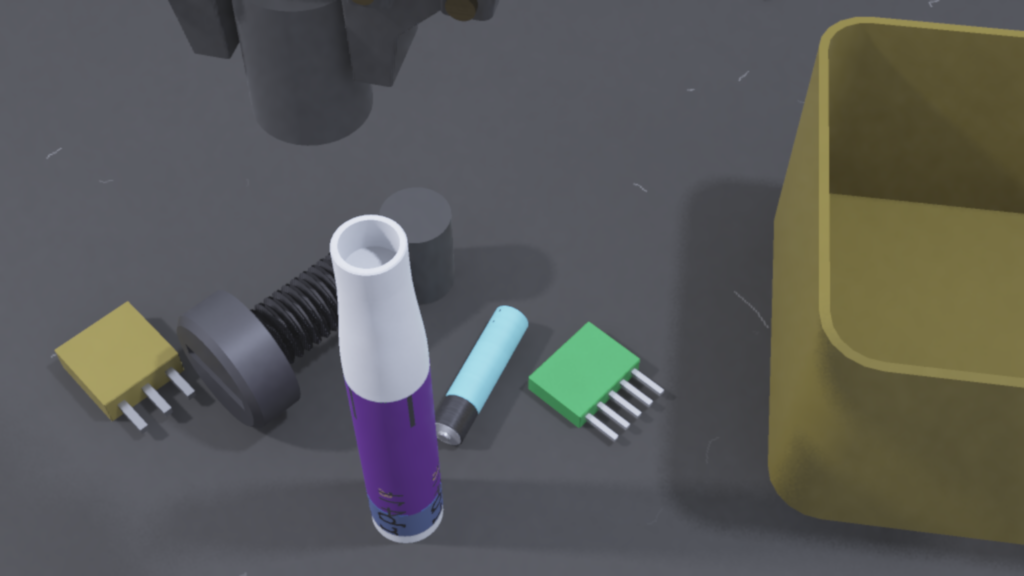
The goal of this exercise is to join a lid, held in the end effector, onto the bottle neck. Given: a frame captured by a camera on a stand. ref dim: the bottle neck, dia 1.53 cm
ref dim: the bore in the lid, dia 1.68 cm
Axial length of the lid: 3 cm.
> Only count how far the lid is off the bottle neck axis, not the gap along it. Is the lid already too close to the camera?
No
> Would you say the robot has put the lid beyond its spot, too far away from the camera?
Yes
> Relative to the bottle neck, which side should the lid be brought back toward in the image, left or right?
Right
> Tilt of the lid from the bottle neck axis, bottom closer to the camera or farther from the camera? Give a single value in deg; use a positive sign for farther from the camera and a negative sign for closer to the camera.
1
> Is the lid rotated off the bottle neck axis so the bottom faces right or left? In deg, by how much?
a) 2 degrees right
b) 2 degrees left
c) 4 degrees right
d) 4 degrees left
b
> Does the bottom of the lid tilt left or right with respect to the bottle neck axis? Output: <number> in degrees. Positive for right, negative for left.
-2
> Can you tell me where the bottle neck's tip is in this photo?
(368,243)
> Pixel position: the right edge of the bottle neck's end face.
(406,238)
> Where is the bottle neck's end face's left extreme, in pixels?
(330,249)
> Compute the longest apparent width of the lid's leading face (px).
121
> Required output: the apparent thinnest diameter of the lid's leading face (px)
86
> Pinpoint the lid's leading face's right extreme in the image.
(372,94)
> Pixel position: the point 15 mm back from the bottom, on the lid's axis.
(304,37)
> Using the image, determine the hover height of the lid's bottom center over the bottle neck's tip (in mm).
39
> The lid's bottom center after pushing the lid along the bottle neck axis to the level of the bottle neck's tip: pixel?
(337,242)
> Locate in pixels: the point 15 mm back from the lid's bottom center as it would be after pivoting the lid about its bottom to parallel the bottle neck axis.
(301,37)
